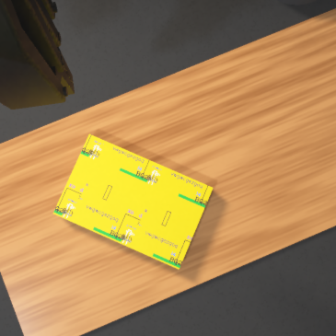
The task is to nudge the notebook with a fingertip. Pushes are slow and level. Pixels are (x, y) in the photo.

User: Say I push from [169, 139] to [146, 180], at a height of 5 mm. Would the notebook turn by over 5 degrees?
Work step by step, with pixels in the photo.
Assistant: In the photo, it goes mostly down.
The center of mass is at [133, 200].
The push's line passes through the center of mass.
Pushing down, through the center of mass, slides it with almost no turn.
Answer: No
